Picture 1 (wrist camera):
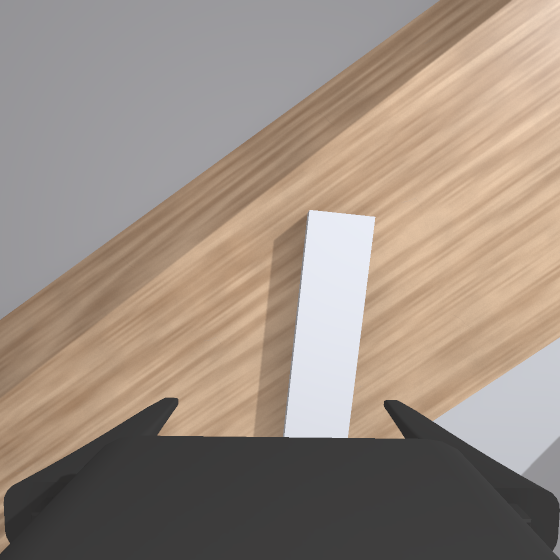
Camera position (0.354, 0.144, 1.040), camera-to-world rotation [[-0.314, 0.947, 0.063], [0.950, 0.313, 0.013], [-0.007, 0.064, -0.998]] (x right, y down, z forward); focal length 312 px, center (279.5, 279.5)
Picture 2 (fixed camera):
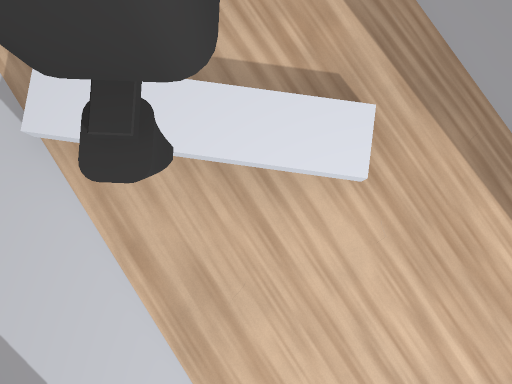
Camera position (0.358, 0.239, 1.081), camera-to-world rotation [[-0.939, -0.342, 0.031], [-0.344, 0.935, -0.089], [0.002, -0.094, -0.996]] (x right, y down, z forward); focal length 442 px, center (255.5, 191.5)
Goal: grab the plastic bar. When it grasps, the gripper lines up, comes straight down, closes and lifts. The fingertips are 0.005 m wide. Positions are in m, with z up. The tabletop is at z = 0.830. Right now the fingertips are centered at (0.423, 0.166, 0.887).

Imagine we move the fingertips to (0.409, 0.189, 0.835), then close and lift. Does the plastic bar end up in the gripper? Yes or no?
Yes
